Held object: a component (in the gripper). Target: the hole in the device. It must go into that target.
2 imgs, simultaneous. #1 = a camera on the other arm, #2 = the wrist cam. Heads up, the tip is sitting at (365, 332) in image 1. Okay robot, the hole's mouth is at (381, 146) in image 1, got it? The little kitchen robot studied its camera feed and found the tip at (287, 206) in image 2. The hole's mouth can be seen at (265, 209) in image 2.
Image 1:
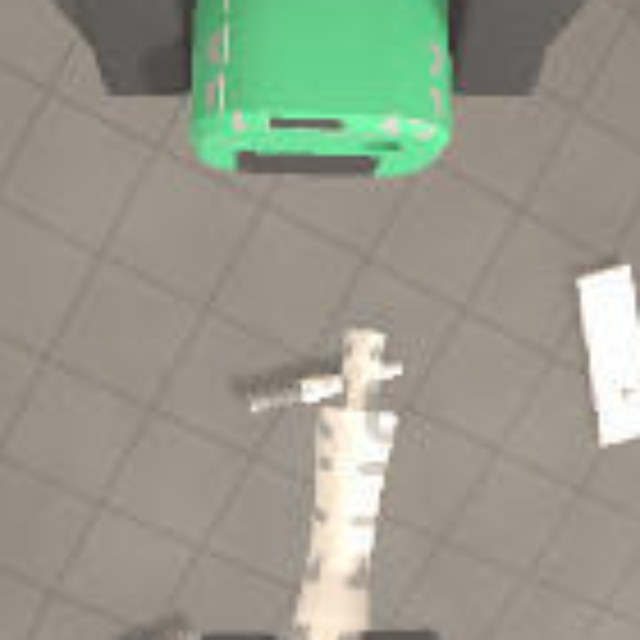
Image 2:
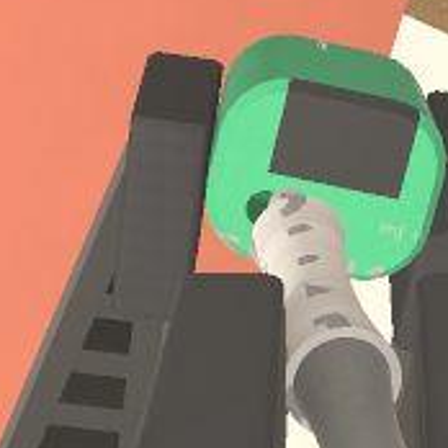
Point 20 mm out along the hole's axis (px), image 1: (378, 374)
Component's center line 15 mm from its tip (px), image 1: (347, 495)
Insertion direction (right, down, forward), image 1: [0.02, -0.98, 0.17]
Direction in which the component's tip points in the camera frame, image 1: [0.12, -0.98, 0.16]
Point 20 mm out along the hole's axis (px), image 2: (266, 299)
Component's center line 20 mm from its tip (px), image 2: (320, 311)
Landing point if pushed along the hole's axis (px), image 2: (284, 145)
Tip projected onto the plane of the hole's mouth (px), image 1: (367, 164)
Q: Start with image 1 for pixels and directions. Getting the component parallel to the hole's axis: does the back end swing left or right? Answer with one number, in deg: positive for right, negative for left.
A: 6
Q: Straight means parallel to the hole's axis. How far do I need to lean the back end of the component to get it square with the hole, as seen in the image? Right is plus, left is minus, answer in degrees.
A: 6°
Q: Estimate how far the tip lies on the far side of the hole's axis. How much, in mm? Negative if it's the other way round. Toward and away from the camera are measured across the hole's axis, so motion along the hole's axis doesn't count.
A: 6.8
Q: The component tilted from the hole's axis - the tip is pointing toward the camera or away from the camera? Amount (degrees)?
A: Toward, 1°
